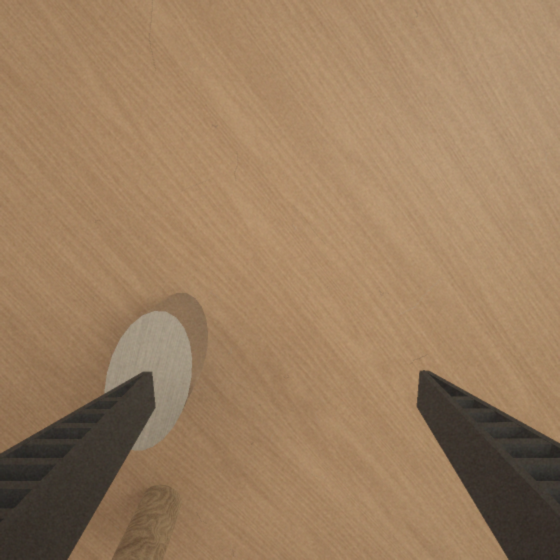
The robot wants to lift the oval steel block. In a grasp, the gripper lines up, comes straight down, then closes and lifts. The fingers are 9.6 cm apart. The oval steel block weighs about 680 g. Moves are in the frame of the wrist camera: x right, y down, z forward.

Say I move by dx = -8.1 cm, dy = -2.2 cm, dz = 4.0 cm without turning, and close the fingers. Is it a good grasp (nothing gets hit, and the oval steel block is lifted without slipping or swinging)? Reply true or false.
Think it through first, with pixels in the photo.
Open fingertips: [17, 317] and [215, 316]
Their height above the table: 3.2 cm
Way in: clear.
The fingers overlap it by 0.3 cm from their tips.
They meet a corner or a slope.
That's too steep for friction to hold.
Answer: false
